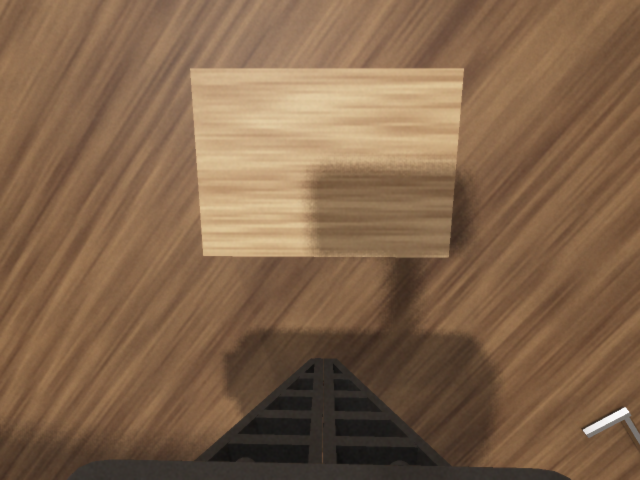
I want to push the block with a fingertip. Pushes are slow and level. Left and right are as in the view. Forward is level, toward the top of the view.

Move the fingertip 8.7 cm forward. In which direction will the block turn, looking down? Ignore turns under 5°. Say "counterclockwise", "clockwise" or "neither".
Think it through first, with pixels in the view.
The push goes from [323, 365] to [324, 140].
In the view, it goes mostly up.
The center of mass is at [325, 164].
The push's line passes through the center of mass.
Pushing up, through the center of mass, slides it with almost no turn.
Answer: neither

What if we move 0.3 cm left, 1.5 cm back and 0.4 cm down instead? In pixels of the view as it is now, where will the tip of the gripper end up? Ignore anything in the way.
[315, 393]

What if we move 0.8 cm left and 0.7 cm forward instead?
[304, 349]

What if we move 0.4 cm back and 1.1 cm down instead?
[324, 358]

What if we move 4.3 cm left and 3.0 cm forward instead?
[210, 293]
